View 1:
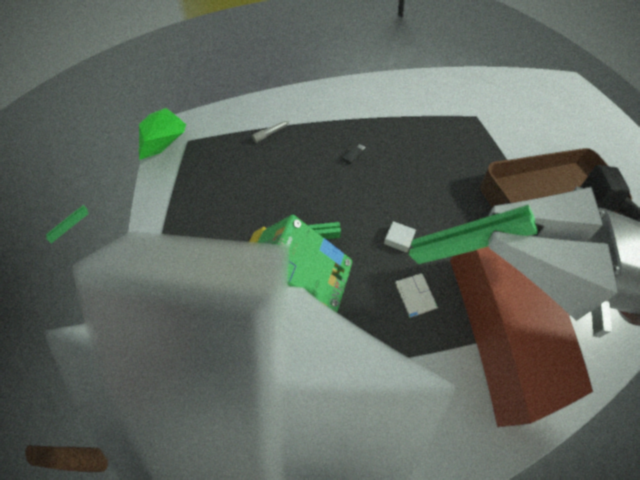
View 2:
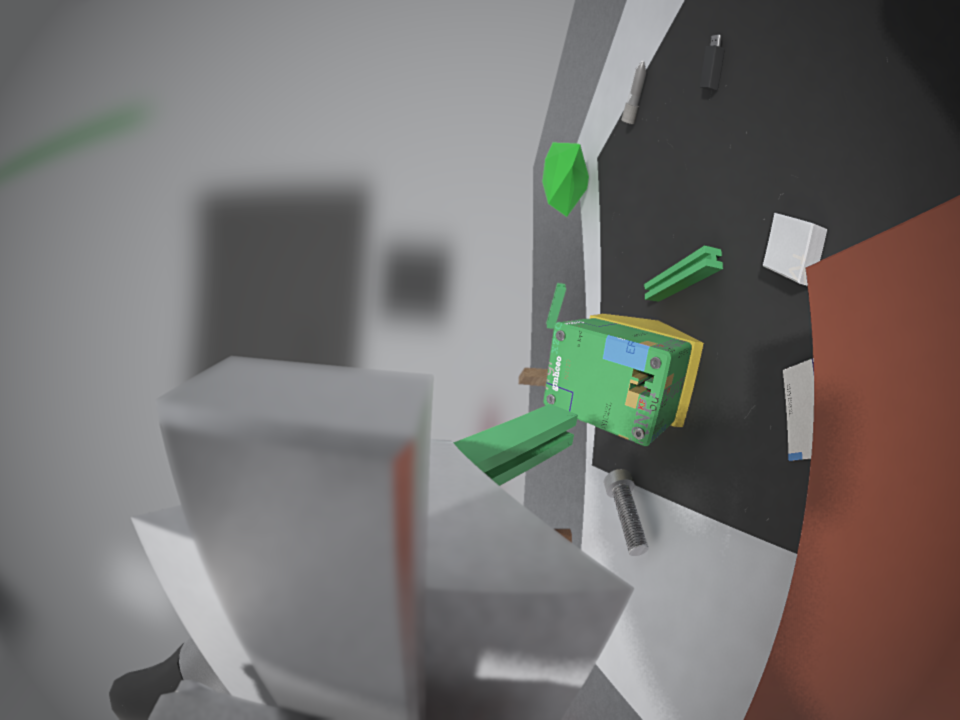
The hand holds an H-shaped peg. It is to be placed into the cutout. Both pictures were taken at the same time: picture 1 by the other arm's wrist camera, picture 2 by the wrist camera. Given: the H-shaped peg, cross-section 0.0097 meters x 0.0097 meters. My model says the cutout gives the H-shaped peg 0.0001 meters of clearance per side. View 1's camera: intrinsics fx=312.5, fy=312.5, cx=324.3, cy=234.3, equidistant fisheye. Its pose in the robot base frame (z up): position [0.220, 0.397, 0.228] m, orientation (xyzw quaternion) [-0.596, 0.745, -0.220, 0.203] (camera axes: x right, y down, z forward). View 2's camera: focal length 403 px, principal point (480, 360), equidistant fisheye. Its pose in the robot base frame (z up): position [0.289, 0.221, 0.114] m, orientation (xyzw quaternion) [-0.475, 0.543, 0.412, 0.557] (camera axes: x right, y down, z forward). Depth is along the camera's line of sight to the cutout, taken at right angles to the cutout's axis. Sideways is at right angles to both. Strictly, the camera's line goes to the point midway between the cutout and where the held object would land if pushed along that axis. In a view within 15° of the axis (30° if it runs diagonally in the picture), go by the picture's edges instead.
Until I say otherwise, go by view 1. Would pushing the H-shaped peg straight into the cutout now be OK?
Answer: Yes. It's lined up and straight, so guide it straight in.

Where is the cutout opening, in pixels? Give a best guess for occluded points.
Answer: (338, 271)

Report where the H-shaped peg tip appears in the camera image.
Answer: (415, 252)

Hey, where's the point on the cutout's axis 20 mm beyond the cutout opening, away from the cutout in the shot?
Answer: (359, 266)

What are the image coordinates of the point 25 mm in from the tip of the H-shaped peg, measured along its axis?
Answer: (454, 241)

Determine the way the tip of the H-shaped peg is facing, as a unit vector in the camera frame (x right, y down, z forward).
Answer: [-0.64, 0.25, 0.72]

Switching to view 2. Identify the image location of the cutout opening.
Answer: (641, 382)

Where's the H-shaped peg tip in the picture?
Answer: (561, 424)

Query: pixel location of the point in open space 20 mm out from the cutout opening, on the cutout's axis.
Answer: (622, 393)

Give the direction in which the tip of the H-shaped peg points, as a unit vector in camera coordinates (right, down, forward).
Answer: [0.70, -0.15, 0.70]

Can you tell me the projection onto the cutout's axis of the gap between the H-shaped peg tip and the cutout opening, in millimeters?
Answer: 62.8

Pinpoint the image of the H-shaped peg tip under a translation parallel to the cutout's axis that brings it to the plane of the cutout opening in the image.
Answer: (641, 383)

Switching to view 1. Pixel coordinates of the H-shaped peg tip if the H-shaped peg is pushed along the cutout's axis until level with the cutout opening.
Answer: (338, 271)
